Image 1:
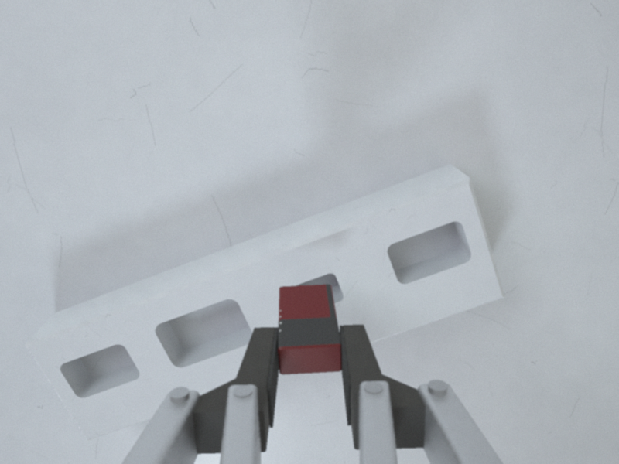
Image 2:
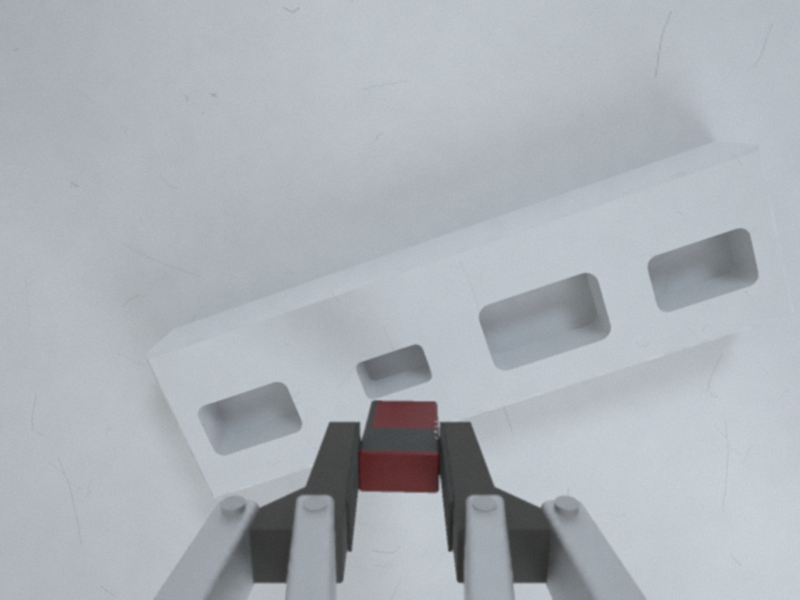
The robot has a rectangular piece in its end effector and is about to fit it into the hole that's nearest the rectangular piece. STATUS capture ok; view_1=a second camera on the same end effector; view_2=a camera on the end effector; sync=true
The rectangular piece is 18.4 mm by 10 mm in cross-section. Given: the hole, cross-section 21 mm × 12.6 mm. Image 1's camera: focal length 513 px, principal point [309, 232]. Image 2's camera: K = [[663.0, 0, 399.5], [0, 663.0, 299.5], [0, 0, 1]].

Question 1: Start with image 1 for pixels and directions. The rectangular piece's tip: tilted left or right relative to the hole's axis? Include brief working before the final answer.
Tip at [305, 296]
30 mm back along its center line: [309, 348]
If it were straight, that would be at [306, 341]
The difference has a component of 3.3 px right
At about 3.36 px/mm, that's 3.3 / 3.36 = 1.0 mm
Its rear end leans asin(1.0 / 30) = 2° that way, so its tip points left
Final answer: left
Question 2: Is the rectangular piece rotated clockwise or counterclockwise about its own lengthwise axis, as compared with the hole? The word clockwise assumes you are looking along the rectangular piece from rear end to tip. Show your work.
Across its tip, its midline runs from [281, 298] to [330, 295]
Matched to the hole, that would run from [282, 304] to [328, 288]
So it's rolled about 19° clockwise
Final answer: clockwise
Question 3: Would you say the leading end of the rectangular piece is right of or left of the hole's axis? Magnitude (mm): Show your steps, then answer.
Tip at [305, 296], hole at [314, 294]
Gap along the axis ≈ 16.0 mm
Pushed straight in, it lands at [305, 278]
Its miss has a component of 8.1 px left
Scale that way ≈ 2.6 px/mm
Offset = 8.1 / 2.6 = 3.1 mm
Final answer: 3.1 mm left
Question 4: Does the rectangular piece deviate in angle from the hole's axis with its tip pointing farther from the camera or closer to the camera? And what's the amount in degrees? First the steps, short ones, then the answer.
If it were straight, the rectangular piece would be seen about 26° from end-on
It's seen about 31° from end-on
Its rear end leans 31 - 26 = 5° farther from the camera, so its tip points closer to the camera
Final answer: 5° closer
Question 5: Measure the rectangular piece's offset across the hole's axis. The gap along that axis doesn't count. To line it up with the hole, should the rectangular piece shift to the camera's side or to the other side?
the other side
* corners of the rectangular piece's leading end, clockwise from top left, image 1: [280, 287], [329, 284], [330, 306], [281, 308]
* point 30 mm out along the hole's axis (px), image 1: [315, 334]
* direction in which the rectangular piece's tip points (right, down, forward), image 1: [-0.05, -0.40, 0.91]
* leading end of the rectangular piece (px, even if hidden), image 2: [404, 417]
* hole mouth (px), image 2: [394, 372]
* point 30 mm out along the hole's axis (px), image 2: [391, 415]
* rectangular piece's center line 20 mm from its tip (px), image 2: [401, 445]
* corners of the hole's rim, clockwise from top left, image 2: [353, 364], [420, 342], [434, 379], [368, 401]
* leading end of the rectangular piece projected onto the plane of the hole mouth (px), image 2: [404, 393]
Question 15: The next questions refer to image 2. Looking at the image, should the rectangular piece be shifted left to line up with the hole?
Yes
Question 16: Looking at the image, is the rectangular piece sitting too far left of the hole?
No
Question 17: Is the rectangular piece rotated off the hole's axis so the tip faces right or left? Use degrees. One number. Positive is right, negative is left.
2
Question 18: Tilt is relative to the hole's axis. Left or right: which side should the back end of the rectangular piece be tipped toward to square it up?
Right
